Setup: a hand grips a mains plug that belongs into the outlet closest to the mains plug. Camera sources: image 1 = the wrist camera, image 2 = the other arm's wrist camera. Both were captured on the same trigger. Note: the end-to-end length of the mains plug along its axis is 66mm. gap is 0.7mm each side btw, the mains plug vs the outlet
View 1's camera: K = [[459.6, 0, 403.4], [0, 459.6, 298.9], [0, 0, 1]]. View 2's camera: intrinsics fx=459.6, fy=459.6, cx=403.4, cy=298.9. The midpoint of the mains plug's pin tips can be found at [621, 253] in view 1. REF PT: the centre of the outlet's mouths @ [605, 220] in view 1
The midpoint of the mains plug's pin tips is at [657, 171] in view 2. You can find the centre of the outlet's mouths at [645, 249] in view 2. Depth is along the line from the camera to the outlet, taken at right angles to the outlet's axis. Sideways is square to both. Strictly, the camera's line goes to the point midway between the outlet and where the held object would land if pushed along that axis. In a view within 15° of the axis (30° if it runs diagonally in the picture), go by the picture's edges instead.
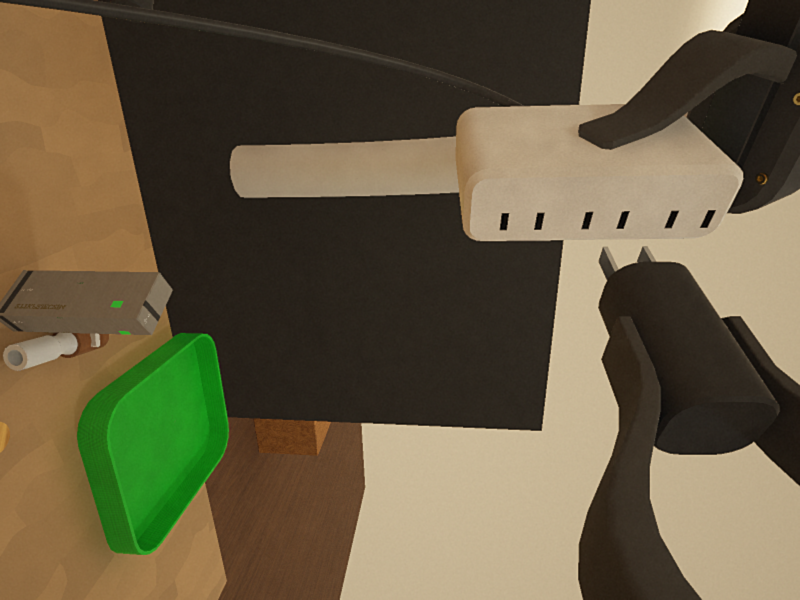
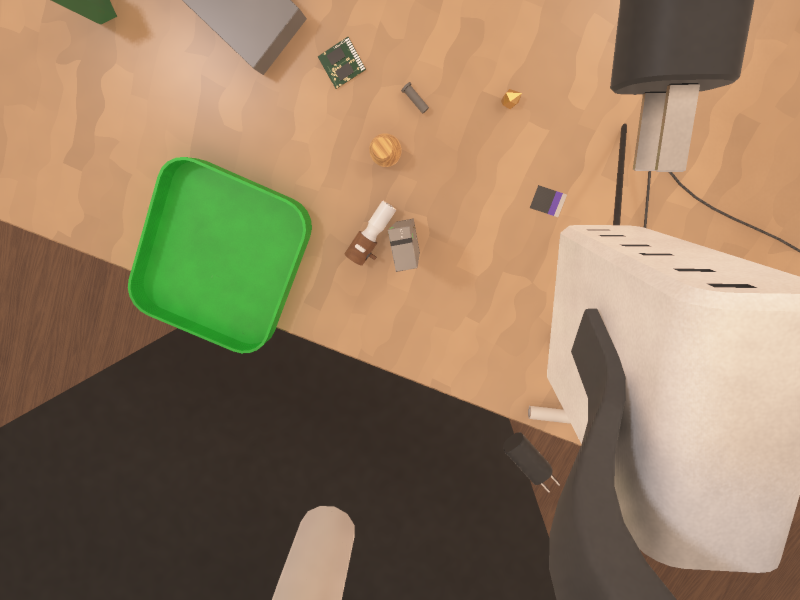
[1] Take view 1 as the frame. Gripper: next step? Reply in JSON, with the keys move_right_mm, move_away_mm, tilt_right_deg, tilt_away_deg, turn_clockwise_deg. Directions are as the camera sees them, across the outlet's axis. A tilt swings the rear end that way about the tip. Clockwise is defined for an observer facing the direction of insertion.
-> {"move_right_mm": 0.0, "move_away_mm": 0.0, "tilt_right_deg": 0, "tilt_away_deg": 0, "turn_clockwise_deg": 0}
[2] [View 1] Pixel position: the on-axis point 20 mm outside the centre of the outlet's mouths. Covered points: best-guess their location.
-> [622, 254]
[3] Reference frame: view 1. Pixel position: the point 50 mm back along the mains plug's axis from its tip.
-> [684, 373]
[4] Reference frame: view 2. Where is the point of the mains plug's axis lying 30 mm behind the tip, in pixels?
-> [677, 34]
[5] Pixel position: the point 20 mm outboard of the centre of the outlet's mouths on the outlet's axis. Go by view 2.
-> [657, 169]
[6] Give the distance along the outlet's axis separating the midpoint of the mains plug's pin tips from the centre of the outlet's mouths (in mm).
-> 20 mm
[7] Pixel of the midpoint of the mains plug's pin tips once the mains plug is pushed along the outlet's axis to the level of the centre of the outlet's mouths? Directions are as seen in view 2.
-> [645, 249]
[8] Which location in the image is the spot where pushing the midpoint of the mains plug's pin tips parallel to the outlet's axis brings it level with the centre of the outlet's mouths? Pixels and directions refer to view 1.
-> [605, 220]
